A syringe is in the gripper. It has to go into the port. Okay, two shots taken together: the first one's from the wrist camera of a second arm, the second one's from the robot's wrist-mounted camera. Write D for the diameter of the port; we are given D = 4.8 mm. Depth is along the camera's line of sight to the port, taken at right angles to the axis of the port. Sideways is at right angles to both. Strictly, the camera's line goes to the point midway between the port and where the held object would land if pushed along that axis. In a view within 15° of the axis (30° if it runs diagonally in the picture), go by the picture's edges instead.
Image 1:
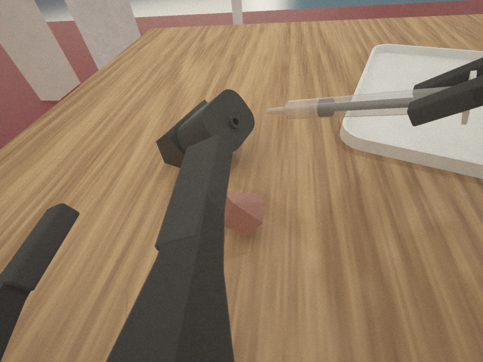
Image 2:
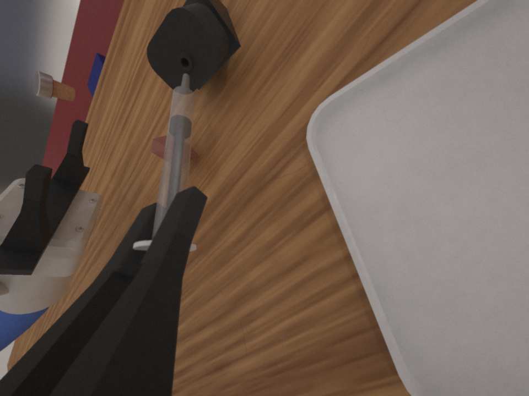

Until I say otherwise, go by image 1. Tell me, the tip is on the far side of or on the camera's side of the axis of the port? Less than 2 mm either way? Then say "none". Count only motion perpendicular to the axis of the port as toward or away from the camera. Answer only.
far side
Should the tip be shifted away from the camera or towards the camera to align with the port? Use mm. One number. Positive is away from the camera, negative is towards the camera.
-7
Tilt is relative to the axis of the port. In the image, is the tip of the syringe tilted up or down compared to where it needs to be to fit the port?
up
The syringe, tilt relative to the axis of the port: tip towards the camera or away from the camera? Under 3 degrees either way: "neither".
neither
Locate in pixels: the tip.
[268, 111]
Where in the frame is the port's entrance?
[235, 121]
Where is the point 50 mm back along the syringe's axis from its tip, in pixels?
[357, 105]
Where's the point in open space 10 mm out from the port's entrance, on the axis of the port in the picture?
[246, 115]
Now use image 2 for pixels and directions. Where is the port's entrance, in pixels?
[184, 62]
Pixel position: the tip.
[186, 76]
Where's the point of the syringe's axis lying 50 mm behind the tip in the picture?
[177, 154]
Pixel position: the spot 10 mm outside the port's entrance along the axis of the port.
[178, 67]
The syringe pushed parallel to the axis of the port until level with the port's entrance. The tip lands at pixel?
[198, 65]
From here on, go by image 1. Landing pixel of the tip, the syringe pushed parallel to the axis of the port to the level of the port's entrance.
[245, 123]
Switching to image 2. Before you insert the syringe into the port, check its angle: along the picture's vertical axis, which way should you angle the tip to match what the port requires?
Down
